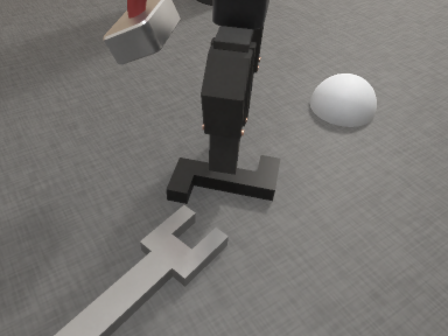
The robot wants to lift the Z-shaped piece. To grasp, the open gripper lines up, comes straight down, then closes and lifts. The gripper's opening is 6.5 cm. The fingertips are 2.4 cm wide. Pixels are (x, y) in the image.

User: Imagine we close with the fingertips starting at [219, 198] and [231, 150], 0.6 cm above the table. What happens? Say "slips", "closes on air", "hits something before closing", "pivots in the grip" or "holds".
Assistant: holds
